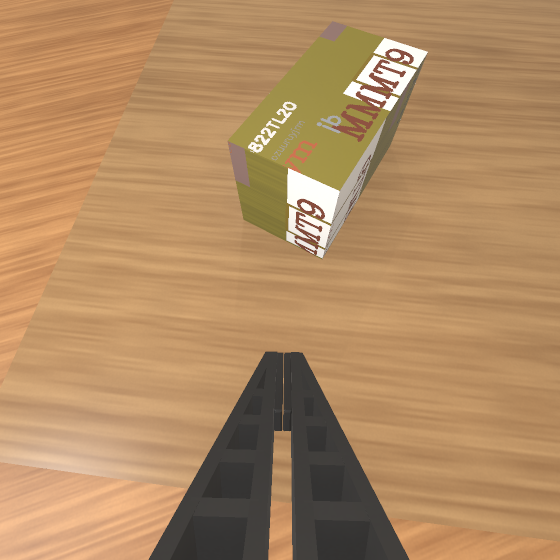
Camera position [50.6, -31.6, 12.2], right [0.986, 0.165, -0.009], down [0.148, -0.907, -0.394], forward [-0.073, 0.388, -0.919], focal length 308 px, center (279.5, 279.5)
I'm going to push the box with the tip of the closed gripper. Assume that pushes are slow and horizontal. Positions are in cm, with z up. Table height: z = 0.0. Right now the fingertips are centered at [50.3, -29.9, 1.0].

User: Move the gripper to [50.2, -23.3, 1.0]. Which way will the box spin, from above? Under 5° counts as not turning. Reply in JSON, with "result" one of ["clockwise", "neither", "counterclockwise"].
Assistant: {"result": "neither"}

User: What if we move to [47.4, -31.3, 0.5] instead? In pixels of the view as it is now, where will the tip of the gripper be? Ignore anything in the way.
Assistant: [196, 388]

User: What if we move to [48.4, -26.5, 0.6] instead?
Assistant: [252, 271]
